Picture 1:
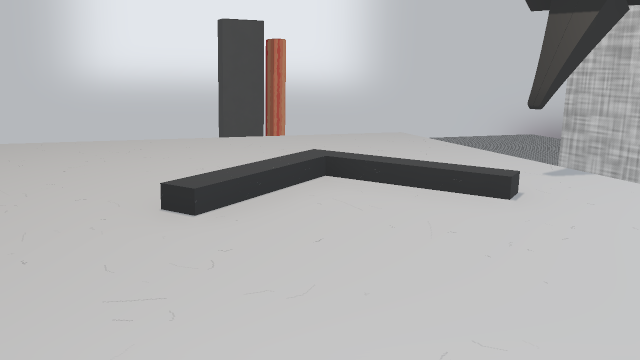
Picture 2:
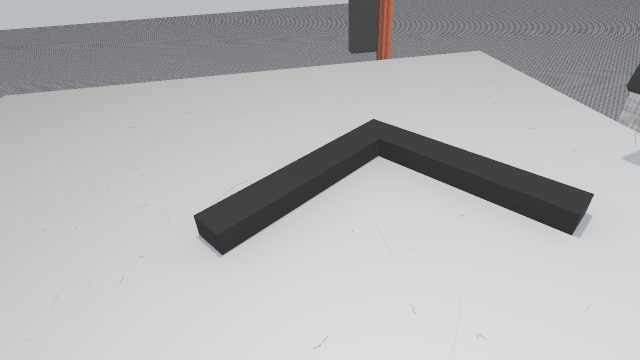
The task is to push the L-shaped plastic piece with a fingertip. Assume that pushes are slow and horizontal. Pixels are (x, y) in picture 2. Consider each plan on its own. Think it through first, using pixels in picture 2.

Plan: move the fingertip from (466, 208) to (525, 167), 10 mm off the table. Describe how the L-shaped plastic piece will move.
Center of mass: (381, 173)
Looking along the push, its line passes 61 mm right of the center of mass.
Pushing on the right turns it counterclockwise.
Answer: It slides, and turns counterclockwise by about 20° (seen from above).

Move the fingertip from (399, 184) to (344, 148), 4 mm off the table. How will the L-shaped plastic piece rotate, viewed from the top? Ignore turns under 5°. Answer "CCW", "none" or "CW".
Center of mass: (381, 173)
Looking along the push, its line passes 3 mm right of the center of mass.
That leaves almost no lever to turn it.
Answer: none

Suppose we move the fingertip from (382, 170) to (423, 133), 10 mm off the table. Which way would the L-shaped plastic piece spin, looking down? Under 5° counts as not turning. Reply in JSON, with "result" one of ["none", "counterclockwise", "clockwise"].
Center of mass: (381, 173)
The line of the push goes through the center of mass.
That leaves almost no lever to turn it.
Answer: {"result": "none"}

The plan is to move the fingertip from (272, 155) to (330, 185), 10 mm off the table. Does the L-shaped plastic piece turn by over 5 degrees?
Center of mass: (381, 173)
Looking along the push, its line passes 37 mm right of the center of mass.
Pushing on the right turns it counterclockwise.
Answer: Yes.

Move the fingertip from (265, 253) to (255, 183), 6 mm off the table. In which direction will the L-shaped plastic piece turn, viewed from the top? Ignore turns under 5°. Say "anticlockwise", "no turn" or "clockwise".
Center of mass: (381, 173)
Looking along the push, its line passes 85 mm left of the center of mass.
Pushing on the left turns it clockwise.
Answer: clockwise

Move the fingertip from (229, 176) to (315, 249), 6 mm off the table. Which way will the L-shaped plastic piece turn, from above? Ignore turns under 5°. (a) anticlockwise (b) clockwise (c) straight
Center of mass: (381, 173)
Looking along the push, its line passes 79 mm right of the center of mass.
Pushing on the right turns it counterclockwise.
Answer: a

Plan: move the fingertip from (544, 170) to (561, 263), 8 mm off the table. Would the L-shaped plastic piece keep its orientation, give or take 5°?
Center of mass: (381, 173)
Looking along the push, its line passes 102 mm left of the center of mass.
Pushing on the left turns it clockwise.
Answer: No

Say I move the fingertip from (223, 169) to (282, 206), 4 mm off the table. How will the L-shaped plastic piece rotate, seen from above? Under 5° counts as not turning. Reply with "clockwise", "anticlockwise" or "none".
Center of mass: (381, 173)
Looking along the push, its line passes 67 mm right of the center of mass.
Pushing on the right turns it counterclockwise.
Answer: anticlockwise
